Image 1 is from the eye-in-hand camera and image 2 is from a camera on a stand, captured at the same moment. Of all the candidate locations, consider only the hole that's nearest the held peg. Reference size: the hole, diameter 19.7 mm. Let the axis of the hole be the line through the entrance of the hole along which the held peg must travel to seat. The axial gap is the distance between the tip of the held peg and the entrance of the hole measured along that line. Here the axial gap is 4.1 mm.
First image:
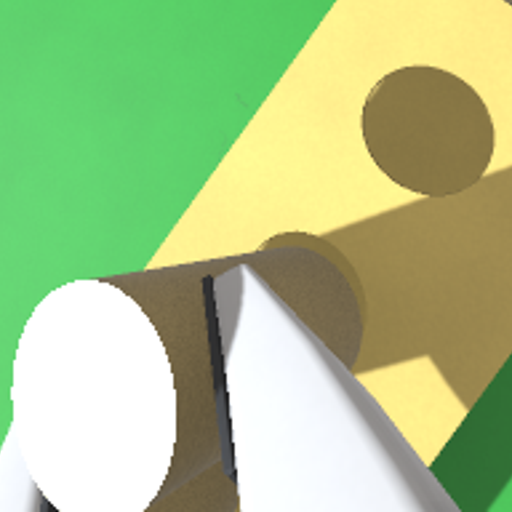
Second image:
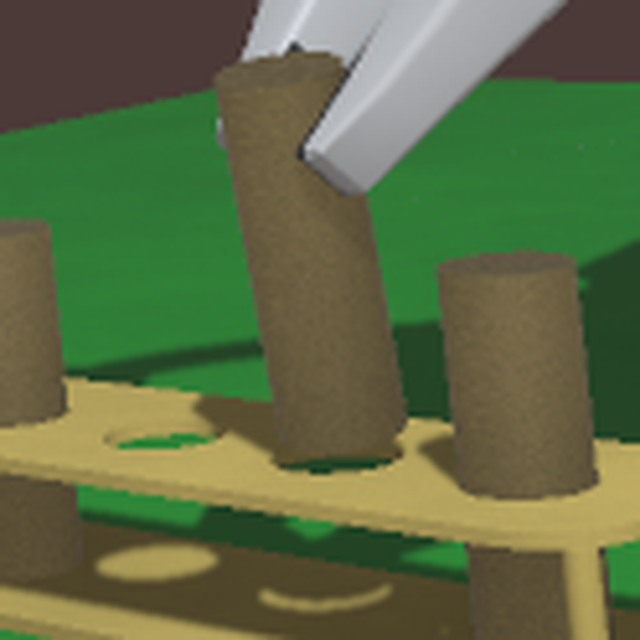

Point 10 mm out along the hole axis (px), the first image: (288, 313)
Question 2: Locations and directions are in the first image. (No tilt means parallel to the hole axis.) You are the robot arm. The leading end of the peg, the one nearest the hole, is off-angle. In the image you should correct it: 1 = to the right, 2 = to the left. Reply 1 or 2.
2
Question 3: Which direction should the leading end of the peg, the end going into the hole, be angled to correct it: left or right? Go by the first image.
left
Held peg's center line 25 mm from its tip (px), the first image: (228, 342)
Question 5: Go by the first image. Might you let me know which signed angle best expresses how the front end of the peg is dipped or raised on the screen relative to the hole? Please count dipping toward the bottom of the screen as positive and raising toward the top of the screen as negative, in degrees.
+4°
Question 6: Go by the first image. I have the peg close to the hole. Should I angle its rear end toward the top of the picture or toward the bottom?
Bottom
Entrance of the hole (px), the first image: (302, 299)
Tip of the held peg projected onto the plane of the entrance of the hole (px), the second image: (345, 456)
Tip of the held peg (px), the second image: (343, 428)
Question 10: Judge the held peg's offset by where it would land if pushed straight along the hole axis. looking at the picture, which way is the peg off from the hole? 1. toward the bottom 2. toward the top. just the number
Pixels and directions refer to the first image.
1
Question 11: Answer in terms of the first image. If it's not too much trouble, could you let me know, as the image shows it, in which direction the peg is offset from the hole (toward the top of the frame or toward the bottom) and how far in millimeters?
Toward the bottom of the frame, 1.4 mm
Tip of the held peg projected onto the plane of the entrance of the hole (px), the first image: (305, 309)
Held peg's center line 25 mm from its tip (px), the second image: (313, 266)
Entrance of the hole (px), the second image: (336, 457)
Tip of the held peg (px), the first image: (300, 315)
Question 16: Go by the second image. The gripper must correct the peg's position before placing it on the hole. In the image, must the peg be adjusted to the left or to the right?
To the left
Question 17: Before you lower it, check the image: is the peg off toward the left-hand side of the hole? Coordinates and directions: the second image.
No
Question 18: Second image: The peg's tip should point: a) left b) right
a
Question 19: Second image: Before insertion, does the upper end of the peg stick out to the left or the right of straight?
left
